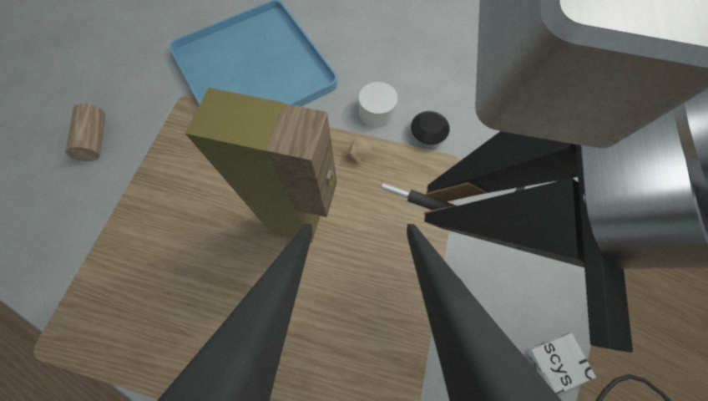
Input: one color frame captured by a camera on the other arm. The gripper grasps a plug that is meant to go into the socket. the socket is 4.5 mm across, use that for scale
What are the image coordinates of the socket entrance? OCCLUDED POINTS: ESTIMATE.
(331, 178)
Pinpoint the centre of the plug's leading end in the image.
(381, 185)
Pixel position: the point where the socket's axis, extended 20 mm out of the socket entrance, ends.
(361, 184)
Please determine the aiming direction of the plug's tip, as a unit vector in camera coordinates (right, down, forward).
[-0.93, -0.34, 0.16]
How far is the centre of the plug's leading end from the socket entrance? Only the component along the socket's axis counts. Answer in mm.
32.4 mm
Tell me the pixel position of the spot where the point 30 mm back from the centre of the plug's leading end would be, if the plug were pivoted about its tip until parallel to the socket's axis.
(429, 196)
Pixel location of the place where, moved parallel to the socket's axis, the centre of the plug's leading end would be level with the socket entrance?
(330, 174)
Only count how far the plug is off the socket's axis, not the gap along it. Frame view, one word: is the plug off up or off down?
up
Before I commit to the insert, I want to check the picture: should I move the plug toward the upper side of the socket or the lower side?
Move it toward the lower side in the picture.
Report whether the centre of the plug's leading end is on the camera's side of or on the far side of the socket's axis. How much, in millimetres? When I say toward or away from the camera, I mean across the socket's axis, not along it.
Can't tell exactly from this view: probably between 12.0 mm to the camera's side and 4.0 mm to the far side. A closer look or another angle would help.
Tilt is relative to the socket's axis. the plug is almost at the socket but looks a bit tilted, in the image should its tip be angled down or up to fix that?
its tip should be angled down.
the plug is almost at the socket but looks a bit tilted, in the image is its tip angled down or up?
its tip is angled up.
